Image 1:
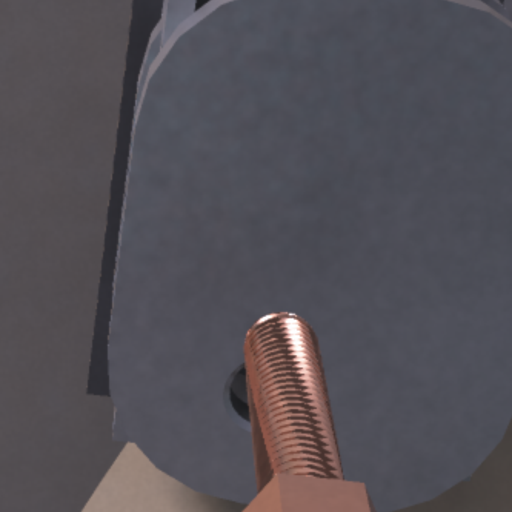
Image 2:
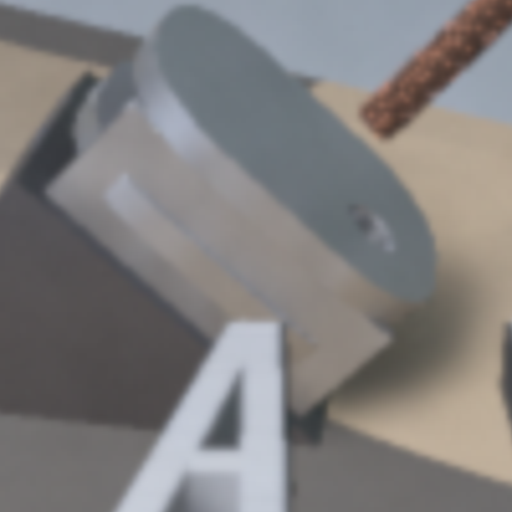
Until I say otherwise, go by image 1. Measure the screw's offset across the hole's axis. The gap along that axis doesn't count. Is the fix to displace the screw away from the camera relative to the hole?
Yes
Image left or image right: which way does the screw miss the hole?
Image right
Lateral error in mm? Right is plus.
2.3 mm
